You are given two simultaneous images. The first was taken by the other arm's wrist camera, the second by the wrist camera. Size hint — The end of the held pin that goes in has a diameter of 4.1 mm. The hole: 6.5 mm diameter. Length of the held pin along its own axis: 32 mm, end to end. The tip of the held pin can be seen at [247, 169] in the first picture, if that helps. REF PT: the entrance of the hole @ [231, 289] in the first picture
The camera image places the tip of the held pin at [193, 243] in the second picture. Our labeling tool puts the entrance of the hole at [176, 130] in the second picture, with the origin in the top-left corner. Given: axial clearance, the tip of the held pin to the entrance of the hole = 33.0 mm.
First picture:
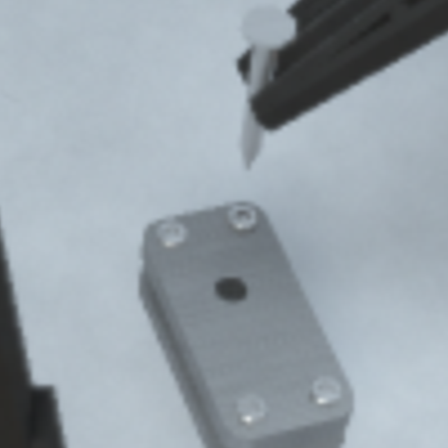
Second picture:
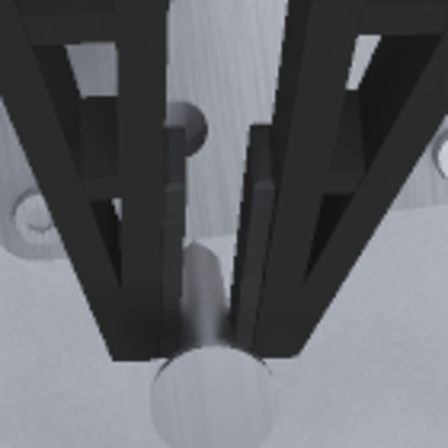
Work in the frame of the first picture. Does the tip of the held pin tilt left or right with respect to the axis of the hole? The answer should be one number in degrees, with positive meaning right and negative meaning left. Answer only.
0
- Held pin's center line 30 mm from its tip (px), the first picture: [267, 37]
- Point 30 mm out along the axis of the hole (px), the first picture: [247, 180]
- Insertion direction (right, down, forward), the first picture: [-0.05, 0.51, 0.86]
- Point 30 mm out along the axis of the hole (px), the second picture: [188, 226]
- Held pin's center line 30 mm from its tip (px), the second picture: [212, 390]
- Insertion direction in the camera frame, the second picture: [0.04, -0.39, 0.92]
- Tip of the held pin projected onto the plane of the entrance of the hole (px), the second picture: [179, 134]
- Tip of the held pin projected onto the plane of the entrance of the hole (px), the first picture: [228, 291]
